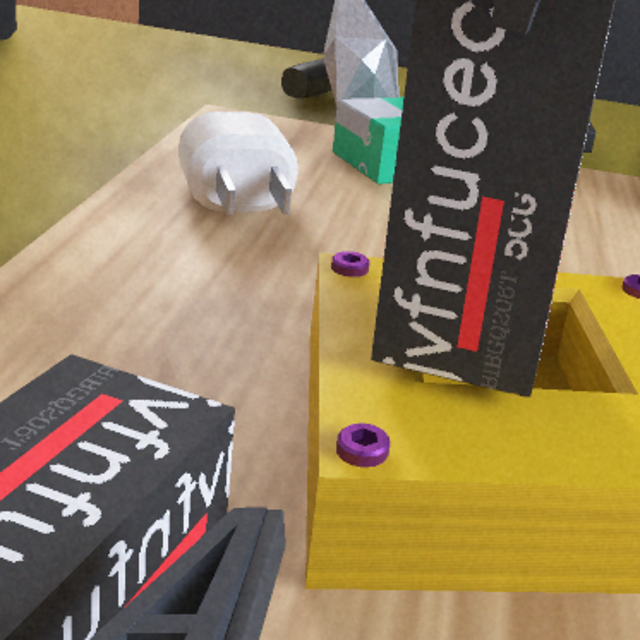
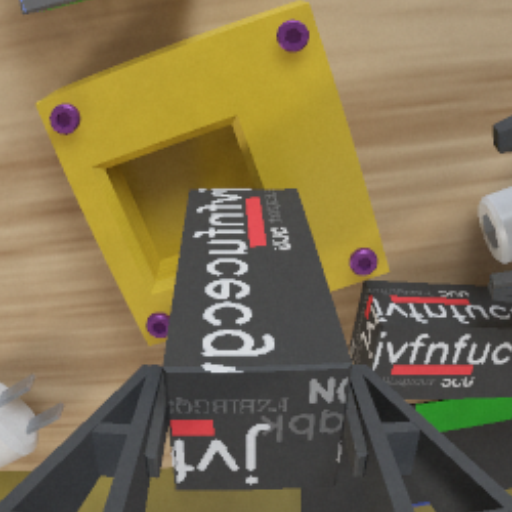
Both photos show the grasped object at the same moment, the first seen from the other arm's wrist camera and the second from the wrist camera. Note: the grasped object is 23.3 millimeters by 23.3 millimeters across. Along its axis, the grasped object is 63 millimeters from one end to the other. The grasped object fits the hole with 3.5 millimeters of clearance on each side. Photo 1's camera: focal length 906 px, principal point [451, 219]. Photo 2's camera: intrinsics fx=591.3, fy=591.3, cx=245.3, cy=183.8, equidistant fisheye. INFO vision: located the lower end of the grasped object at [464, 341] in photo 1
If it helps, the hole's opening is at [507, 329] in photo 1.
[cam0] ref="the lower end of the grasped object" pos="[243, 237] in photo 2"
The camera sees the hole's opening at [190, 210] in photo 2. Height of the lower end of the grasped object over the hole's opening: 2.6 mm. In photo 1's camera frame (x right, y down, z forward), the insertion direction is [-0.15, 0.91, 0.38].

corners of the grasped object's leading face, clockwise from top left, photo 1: [411, 294], [544, 324], [527, 397], [374, 361]
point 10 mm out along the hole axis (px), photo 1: [518, 275]
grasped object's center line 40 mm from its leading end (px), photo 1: [507, 89]
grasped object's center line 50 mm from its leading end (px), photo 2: [253, 378]
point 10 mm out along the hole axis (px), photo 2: [187, 228]
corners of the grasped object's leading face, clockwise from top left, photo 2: [191, 191], [294, 190], [291, 280], [195, 281]
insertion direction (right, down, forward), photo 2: [-0.02, -0.33, 0.94]
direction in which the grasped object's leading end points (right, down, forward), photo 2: [-0.03, -0.34, 0.94]
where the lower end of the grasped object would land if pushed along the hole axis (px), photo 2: [243, 232]
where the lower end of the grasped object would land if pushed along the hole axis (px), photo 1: [461, 356]
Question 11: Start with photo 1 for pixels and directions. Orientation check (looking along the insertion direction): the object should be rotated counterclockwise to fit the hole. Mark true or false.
True
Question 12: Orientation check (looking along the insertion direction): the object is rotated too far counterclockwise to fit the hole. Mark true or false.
False
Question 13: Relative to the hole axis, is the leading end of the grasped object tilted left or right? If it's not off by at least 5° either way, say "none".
none
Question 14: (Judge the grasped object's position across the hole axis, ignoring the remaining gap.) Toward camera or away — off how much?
11.4 mm toward the camera.
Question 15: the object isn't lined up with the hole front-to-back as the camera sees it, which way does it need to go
back, away from the camera
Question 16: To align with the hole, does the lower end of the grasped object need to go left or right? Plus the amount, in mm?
right, 6.3 mm
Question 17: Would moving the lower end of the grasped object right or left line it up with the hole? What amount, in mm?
right, 6.3 mm
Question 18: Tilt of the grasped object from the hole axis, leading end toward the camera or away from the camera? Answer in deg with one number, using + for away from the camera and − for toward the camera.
+0.7
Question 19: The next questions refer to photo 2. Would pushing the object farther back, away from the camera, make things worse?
Yes
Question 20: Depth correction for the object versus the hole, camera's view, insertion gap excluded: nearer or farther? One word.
nearer
